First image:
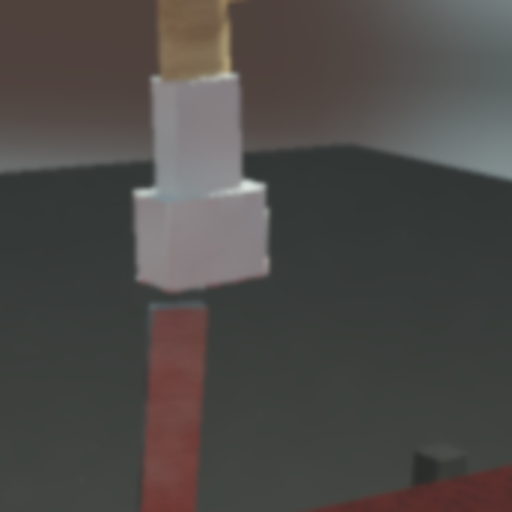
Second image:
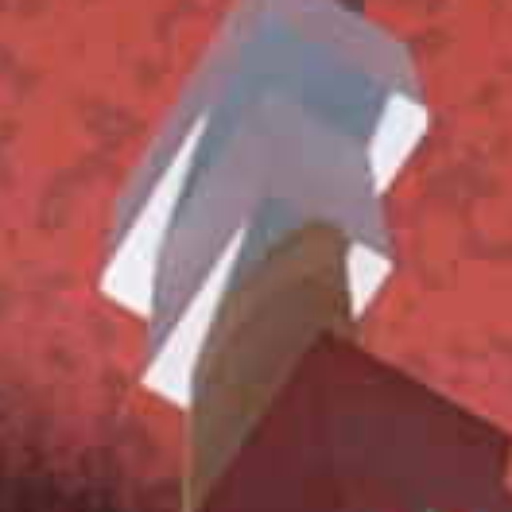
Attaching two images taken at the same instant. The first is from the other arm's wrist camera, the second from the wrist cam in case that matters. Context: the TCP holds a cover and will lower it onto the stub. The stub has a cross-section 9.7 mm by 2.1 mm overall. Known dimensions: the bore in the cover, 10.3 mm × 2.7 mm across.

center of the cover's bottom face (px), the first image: (202, 277)
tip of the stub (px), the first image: (178, 303)
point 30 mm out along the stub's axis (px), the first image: (189, 125)
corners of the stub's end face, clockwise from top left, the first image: (152, 303), (201, 301), (203, 303), (155, 305)
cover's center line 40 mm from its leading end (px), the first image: (193, 37)
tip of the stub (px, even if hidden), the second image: (301, 60)
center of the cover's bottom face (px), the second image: (257, 130)
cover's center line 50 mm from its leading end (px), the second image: (269, 469)
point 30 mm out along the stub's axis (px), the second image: (271, 237)
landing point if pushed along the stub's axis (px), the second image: (262, 108)
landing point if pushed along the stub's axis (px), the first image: (201, 302)

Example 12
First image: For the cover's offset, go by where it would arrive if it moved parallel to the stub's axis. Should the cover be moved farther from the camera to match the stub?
No

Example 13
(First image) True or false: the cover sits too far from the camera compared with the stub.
True

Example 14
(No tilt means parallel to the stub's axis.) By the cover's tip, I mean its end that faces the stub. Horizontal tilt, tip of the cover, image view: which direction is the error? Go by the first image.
Right

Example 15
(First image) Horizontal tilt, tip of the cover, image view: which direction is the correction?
Left

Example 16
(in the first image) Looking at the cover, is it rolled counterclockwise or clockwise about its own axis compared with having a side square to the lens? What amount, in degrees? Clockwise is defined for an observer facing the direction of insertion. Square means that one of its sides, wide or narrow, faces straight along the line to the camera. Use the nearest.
counterclockwise, 31.2 degrees

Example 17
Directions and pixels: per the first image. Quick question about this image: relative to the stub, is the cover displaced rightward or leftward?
It's displaced rightward.

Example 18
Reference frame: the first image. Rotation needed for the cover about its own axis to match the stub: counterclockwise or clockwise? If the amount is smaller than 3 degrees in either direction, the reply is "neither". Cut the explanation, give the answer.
clockwise

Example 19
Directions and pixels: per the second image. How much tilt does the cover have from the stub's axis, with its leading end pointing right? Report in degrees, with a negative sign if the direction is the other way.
-4.2

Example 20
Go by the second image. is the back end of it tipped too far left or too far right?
right

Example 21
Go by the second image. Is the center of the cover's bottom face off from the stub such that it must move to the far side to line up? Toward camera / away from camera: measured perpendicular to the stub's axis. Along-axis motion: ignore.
no

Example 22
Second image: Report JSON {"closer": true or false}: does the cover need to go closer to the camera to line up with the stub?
{"closer": true}
